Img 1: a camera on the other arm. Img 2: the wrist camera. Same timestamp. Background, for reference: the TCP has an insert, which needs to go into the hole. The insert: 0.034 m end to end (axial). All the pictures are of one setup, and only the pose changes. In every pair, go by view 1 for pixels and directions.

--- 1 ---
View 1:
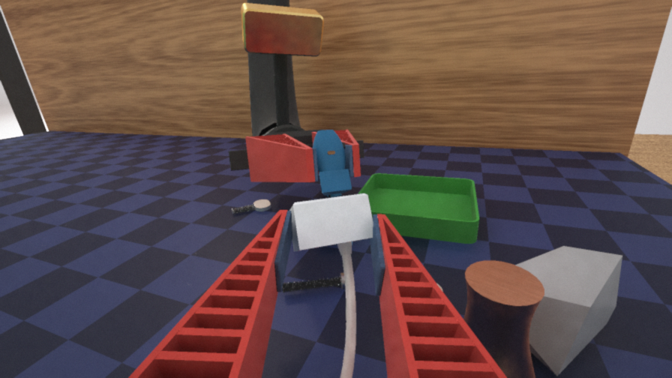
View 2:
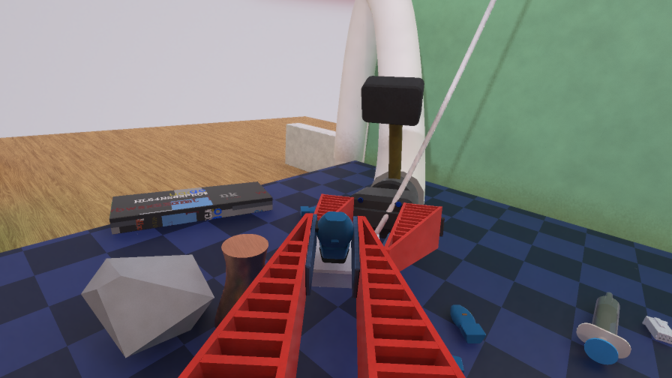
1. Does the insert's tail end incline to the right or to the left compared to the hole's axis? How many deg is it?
0°

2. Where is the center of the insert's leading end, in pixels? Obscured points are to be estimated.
[335, 192]

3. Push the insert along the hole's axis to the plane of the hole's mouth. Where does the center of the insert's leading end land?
[337, 201]

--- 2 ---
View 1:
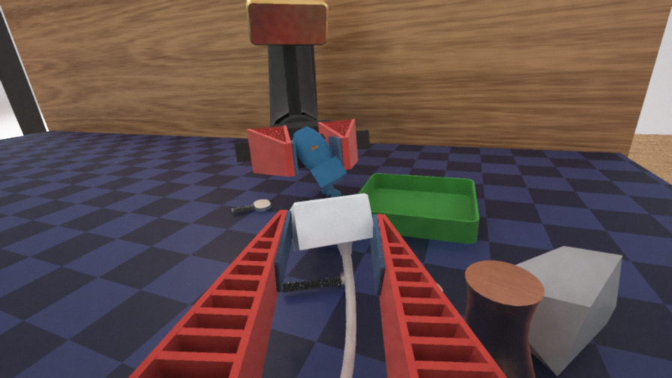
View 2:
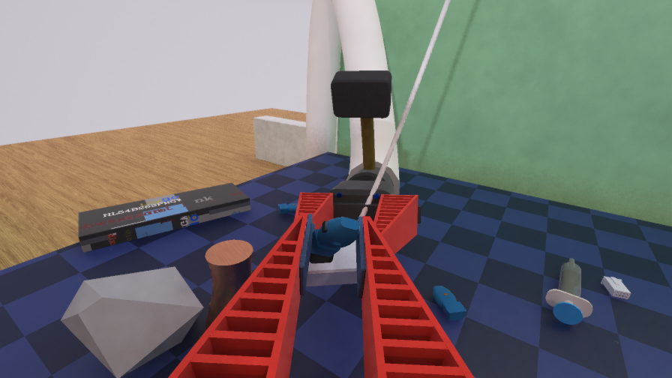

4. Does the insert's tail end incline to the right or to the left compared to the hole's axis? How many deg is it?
Left, 22°

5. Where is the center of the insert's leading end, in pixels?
[333, 182]

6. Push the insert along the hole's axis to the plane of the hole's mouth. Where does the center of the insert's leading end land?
[337, 201]

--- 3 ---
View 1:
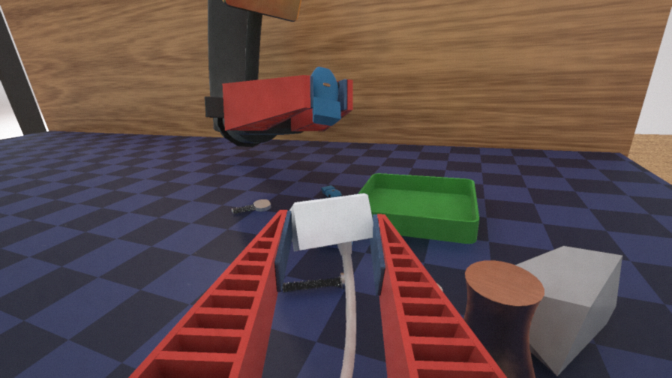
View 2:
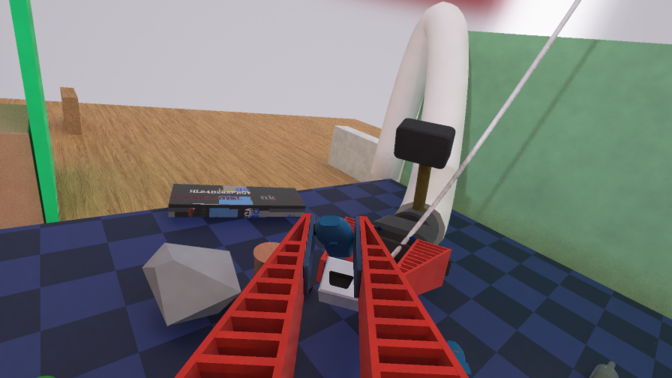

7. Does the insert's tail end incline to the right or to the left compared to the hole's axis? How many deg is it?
Right, 6°

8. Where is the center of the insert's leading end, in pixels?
[325, 120]

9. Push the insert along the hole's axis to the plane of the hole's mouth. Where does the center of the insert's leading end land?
[339, 201]
